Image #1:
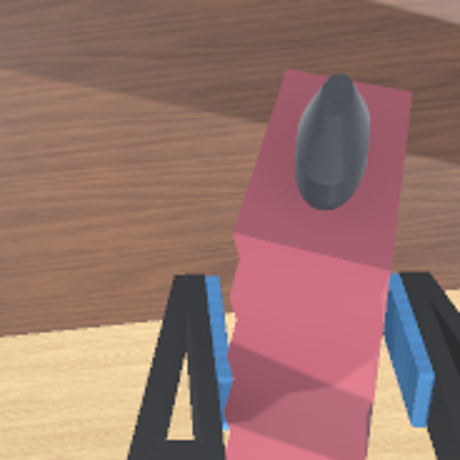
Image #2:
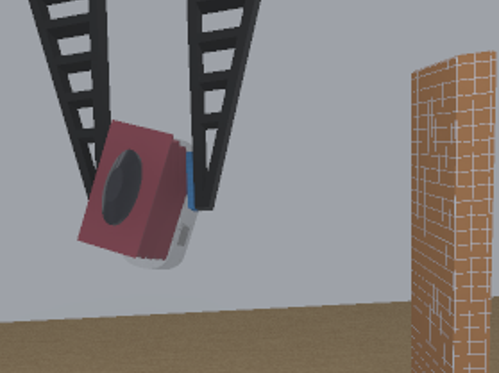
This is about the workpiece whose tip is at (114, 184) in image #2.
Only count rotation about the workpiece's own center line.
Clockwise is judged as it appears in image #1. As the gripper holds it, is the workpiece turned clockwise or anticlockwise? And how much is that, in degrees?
clockwise, 20°

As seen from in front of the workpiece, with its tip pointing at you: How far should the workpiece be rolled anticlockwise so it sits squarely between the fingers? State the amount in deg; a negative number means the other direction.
+20
